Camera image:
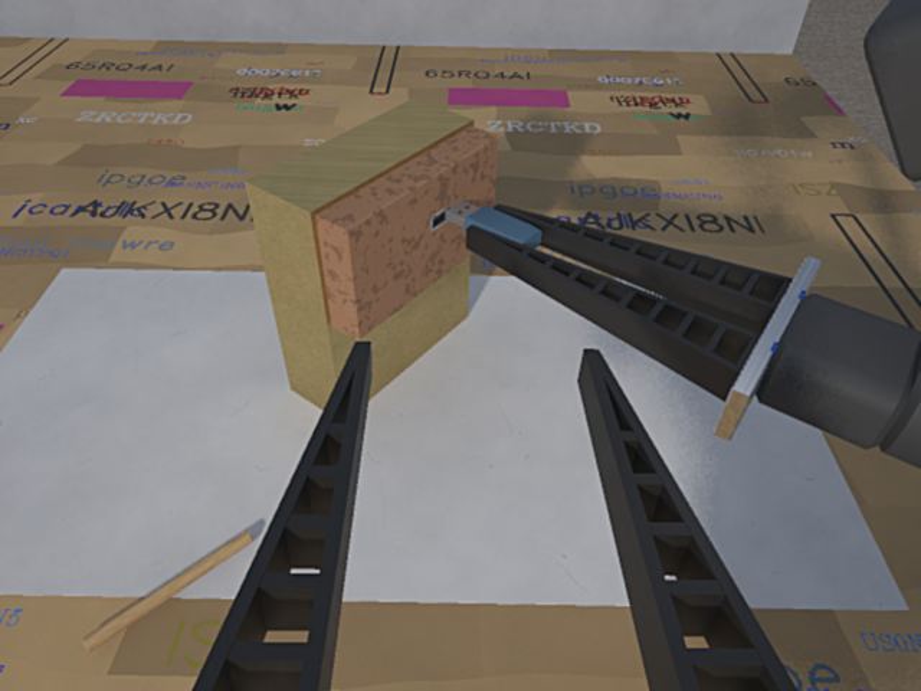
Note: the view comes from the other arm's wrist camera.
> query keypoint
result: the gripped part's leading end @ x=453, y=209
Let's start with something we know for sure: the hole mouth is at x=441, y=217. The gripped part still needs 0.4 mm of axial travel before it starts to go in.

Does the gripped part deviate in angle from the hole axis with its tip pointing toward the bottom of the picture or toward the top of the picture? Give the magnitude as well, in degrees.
Up, 1 degree
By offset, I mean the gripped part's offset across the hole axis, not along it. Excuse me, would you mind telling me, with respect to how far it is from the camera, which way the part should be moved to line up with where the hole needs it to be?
Nearer the camera
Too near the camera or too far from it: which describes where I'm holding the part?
Too far from it.
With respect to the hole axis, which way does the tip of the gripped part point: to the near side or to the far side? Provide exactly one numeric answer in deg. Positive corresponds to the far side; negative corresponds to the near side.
3
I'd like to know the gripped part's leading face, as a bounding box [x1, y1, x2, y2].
[445, 200, 462, 219]
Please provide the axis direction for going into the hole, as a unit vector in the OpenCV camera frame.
[-0.79, -0.42, 0.44]
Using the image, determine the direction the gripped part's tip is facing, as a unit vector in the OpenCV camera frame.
[-0.77, -0.44, 0.47]
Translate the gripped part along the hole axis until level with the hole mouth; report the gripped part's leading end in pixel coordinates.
x=453, y=209
